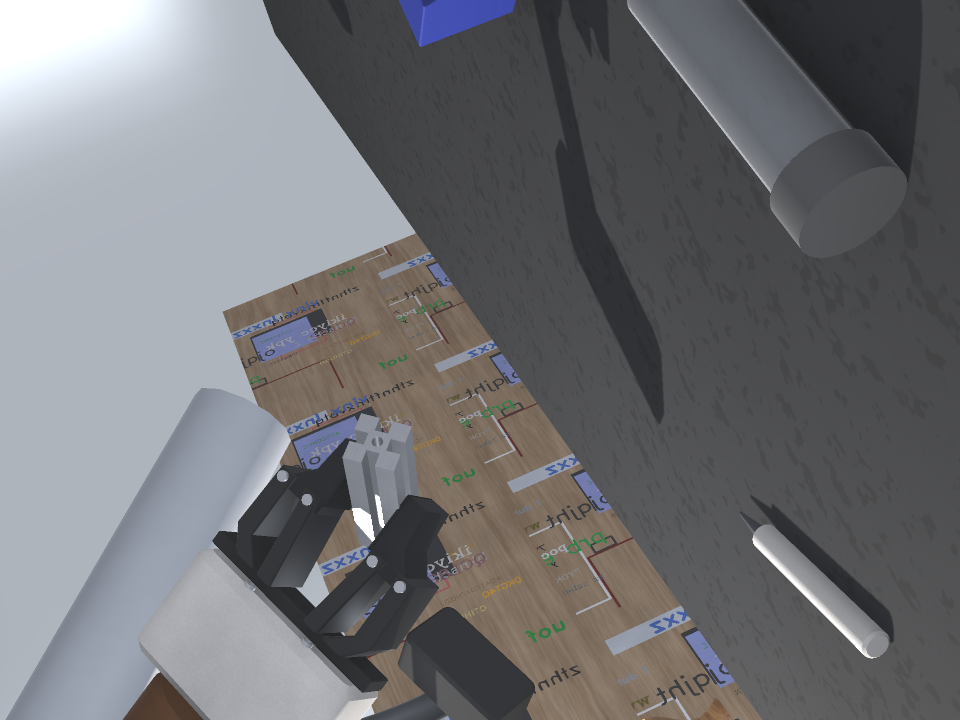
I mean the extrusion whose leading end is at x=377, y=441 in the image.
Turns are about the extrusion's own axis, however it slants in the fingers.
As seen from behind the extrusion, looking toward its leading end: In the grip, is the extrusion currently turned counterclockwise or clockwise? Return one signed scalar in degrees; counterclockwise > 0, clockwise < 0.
-28
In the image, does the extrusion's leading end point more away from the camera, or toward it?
Toward
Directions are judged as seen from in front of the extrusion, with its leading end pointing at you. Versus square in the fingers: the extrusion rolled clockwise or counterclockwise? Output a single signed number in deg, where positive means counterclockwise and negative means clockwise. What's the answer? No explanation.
28
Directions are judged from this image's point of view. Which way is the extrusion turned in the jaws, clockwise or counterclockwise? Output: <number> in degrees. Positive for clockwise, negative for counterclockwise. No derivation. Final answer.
-28
